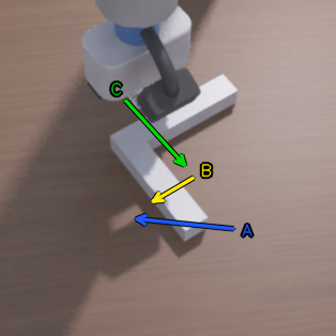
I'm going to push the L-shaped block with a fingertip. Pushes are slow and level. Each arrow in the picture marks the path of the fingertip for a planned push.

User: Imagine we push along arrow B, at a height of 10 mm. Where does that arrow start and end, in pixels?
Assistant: From (192, 178) to (153, 201)

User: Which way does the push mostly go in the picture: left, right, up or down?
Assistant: left

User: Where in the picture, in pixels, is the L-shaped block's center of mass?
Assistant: (170, 148)

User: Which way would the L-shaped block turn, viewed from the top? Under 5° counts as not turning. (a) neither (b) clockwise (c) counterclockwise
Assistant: b
